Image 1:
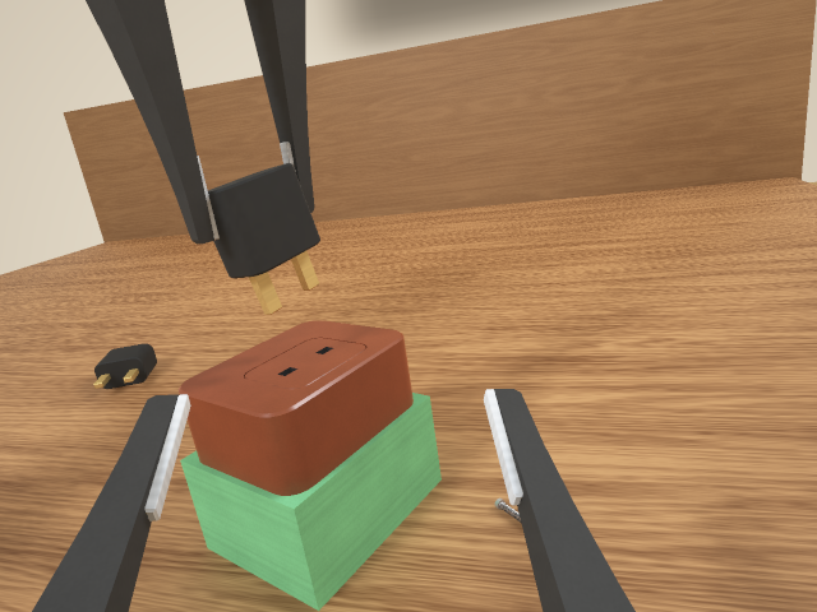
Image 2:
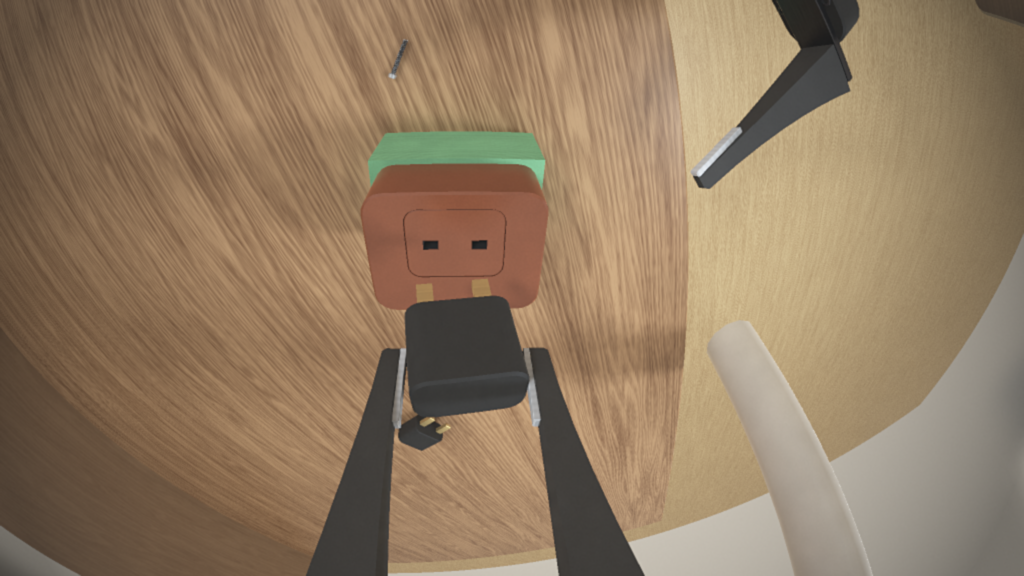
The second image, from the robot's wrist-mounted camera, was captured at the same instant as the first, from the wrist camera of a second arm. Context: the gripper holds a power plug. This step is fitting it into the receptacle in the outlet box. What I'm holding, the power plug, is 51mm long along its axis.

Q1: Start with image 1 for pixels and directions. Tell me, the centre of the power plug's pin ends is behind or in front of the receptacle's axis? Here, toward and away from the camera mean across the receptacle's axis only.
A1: behind
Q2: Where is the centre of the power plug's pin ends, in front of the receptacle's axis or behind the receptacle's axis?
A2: behind
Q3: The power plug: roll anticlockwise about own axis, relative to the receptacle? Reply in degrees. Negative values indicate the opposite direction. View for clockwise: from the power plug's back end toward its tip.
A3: -1
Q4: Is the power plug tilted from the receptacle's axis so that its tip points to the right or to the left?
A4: right
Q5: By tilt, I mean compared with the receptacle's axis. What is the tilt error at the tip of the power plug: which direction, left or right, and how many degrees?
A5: Right, 10°
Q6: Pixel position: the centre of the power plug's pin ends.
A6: x=293, y=299
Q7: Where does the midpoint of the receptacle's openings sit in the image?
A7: x=306, y=360
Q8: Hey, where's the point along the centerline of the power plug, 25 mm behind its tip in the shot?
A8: x=270, y=242
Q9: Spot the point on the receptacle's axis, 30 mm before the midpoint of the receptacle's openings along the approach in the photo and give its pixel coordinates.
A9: x=292, y=293
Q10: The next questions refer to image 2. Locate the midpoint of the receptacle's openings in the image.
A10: x=454, y=244
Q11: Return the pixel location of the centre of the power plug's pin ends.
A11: x=451, y=284
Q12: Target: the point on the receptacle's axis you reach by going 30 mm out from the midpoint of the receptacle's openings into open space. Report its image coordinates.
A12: x=453, y=286
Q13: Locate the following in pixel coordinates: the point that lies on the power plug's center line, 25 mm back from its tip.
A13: x=459, y=333
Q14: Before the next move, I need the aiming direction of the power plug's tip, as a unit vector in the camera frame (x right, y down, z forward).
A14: [-0.21, -0.71, 0.68]
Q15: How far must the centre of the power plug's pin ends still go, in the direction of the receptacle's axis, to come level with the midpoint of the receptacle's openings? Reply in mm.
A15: 27.3 mm
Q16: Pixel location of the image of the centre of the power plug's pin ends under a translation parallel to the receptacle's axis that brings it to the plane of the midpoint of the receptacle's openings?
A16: x=453, y=246
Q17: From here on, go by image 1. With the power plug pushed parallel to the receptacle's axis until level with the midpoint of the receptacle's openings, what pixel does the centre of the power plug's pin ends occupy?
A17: x=306, y=359
